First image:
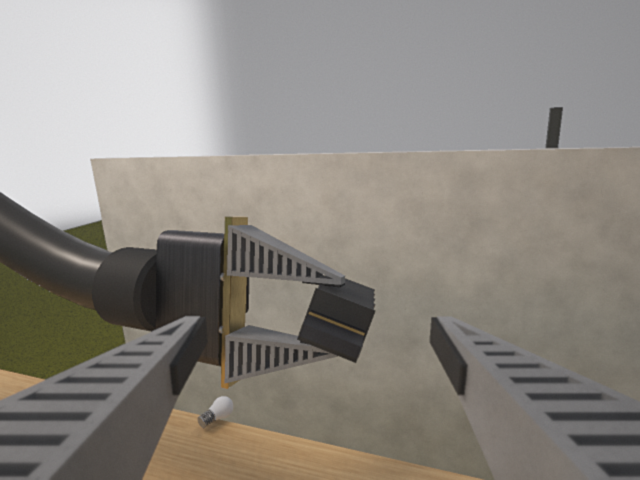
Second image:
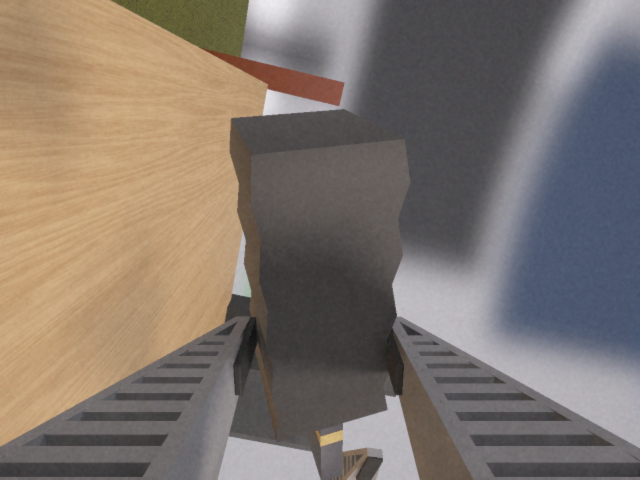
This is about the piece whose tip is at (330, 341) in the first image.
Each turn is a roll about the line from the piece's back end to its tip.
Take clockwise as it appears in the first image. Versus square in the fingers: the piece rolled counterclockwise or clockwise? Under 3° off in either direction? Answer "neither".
Clockwise
